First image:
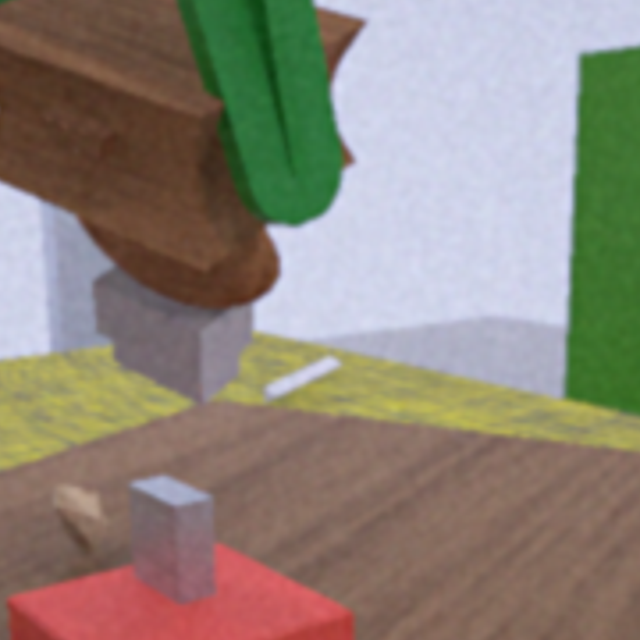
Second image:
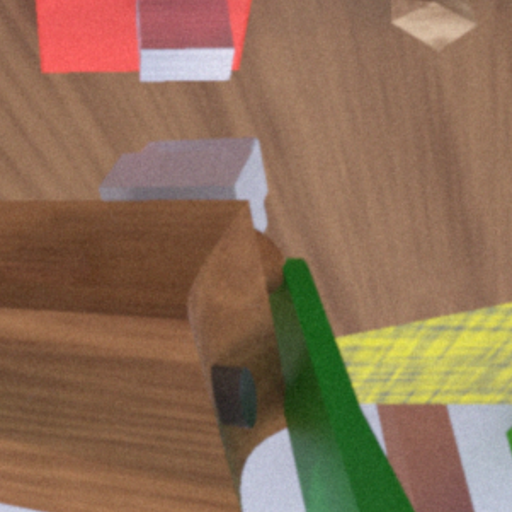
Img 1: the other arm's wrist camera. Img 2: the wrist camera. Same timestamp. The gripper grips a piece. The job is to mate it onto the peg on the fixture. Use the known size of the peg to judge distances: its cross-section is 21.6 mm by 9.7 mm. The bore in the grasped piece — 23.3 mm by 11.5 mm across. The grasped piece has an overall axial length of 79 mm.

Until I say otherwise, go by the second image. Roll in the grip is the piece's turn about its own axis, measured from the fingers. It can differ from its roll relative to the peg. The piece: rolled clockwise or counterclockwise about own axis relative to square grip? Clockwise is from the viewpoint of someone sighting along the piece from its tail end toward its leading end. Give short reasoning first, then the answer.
Across its leading end, its midline runs from [153, 168] to [263, 165]
Square in the fingers, that would run from [151, 154] to [263, 180]
So it's rolled about 16° counterclockwise
Answer: counterclockwise
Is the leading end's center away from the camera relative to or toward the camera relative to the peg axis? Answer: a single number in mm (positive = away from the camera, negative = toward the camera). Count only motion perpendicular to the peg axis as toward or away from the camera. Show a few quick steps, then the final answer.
The second image: leading end at [206, 167], peg at [186, 65]
The first image: leading end at [176, 367], peg at [169, 490]
Let g be the gap along the axis, d the offset away from the second image's camera, and s the offset to the right in the second image
s ≈ 2.1 mm
In the second image it looks 22.5 mm out along the axis: 0.68 g + 0.73 d - 0.01 s = 22.5
In the first image it looks 27.6 mm out along the axis: 0.96 g + 0.19 d + 0.23 s = 27.6
Solving: g = 27.1 mm, d = 5.6 mm
Answer: 5.6
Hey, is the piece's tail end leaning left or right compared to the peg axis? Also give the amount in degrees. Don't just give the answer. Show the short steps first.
Leading end at [206, 167]
50 mm back along its center line: [122, 311]
If it were straight, that would be at [229, 367]
The difference has a component of 97.4 px left
At about 5.36 px/mm, that's 97.4 / 5.36 = 18.2 mm
Its tail end leans asin(18.2 / 50) = 21° that way, so its leading end points right
Answer: left, 21 deg
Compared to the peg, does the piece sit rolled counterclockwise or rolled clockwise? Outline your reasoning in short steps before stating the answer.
Across its leading end, its midline runs from [153, 168] to [263, 165]
Matched to the peg, that would run from [152, 151] to [263, 182]
So it's rolled about 20° counterclockwise
Answer: counterclockwise
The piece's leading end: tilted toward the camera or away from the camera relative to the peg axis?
away
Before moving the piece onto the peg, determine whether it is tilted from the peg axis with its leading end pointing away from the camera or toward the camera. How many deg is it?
away, 19 deg
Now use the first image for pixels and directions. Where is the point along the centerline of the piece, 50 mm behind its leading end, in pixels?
[167, 168]
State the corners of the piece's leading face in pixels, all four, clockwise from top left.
[111, 361], [152, 331], [241, 373], [201, 407]
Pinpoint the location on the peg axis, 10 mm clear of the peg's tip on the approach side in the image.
[167, 448]
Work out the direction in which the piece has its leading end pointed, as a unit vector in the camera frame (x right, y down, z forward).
[-0.02, 0.75, 0.66]
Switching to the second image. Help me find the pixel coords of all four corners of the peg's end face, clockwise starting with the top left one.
[141, 49], [234, 48], [229, 79], [139, 80]
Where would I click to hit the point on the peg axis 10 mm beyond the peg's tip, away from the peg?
[189, 95]
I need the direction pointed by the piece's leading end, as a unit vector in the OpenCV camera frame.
[0.39, -0.62, 0.68]
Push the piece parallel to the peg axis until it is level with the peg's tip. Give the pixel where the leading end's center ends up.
[196, 79]
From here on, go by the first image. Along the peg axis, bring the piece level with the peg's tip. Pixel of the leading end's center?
[181, 483]
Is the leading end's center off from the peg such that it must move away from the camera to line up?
no
